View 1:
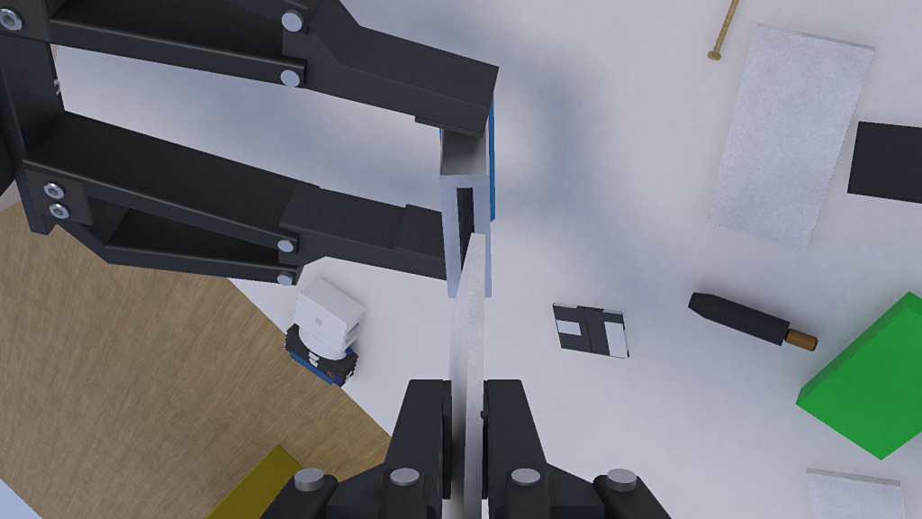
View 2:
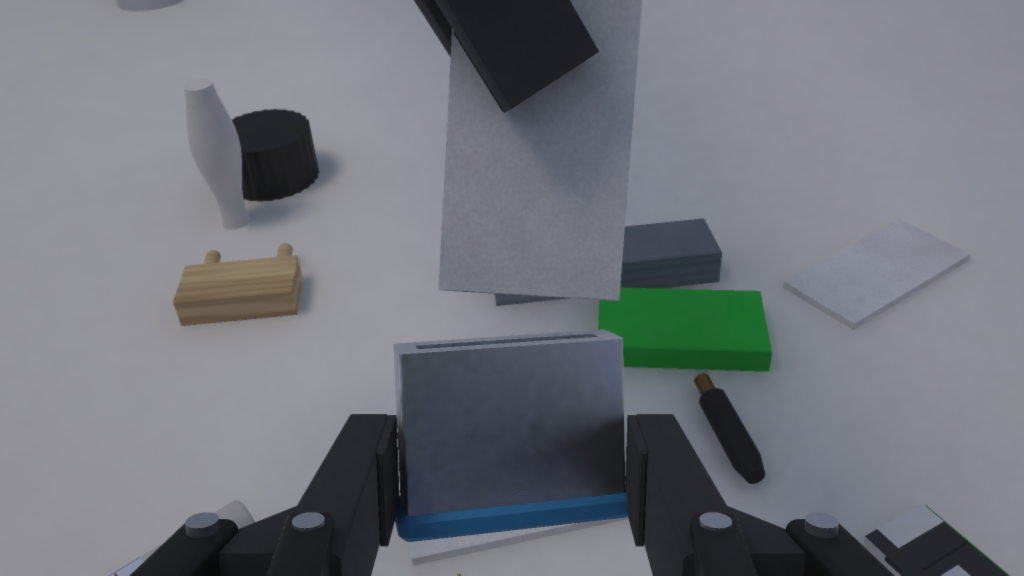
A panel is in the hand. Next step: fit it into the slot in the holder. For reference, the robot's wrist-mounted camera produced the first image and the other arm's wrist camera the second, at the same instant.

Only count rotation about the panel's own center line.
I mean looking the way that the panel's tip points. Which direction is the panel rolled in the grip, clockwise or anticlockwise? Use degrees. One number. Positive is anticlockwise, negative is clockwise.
-9
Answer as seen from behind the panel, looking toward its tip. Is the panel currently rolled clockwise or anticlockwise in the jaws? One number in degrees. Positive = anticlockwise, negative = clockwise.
-9
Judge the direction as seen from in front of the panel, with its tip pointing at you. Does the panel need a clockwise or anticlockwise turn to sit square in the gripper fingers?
clockwise
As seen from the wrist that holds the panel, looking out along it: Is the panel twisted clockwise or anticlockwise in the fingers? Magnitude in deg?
clockwise, 9°
